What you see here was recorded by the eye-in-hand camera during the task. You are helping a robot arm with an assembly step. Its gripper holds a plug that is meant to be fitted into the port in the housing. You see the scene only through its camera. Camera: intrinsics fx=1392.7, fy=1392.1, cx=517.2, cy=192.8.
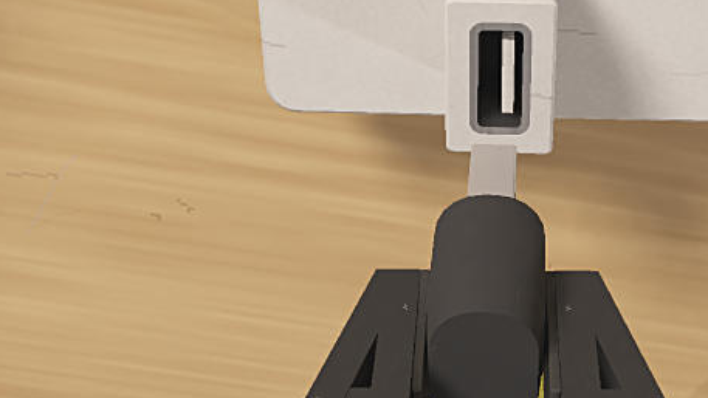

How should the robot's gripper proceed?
It's lined up and straight, so guide it straight in.
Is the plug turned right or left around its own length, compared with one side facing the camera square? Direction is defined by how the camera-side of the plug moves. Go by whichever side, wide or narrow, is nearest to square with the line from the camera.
left
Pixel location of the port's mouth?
(500, 79)
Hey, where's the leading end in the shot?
(493, 193)
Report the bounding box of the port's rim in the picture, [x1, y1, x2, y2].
[477, 29, 523, 127]
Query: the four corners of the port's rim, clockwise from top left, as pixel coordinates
(477, 29), (523, 30), (521, 127), (477, 126)
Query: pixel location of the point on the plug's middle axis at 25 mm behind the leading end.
(484, 349)
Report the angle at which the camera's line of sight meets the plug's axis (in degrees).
33°
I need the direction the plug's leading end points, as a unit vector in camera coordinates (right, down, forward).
[0.02, -0.54, 0.84]
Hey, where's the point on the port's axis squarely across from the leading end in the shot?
(494, 194)
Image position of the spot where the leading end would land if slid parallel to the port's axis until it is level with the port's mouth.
(499, 79)
